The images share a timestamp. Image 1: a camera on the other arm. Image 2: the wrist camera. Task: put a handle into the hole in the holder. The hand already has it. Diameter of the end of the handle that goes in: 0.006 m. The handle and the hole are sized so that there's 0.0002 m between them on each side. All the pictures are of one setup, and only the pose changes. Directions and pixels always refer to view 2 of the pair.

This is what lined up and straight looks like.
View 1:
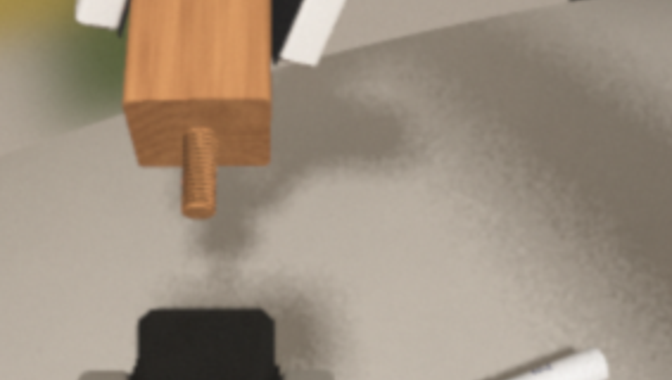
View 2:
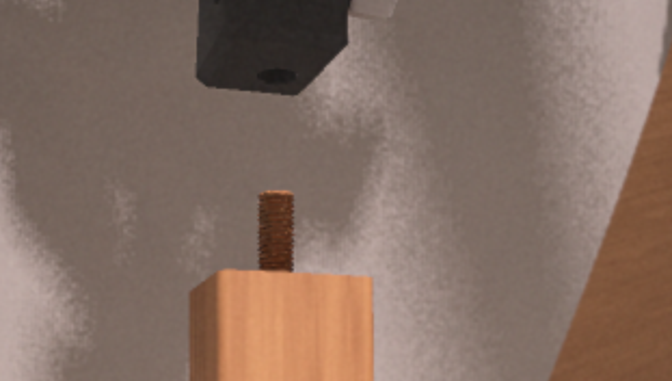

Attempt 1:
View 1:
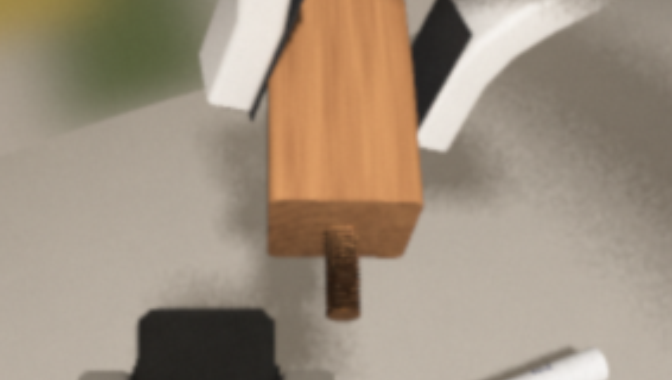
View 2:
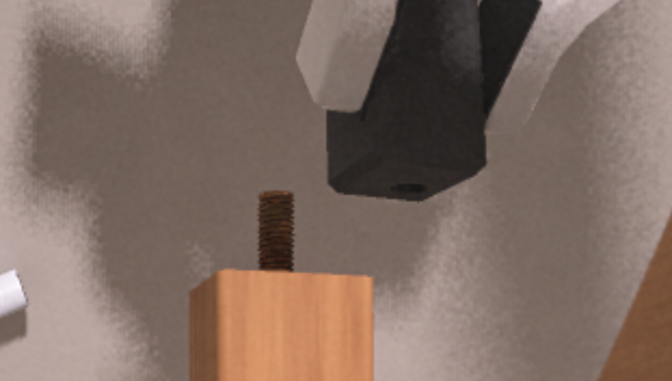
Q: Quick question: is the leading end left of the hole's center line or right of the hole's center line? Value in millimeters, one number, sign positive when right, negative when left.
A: -22.1

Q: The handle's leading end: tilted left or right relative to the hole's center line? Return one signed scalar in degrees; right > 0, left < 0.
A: 0.0

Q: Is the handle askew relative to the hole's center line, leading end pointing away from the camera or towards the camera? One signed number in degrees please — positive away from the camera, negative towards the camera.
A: 0.0
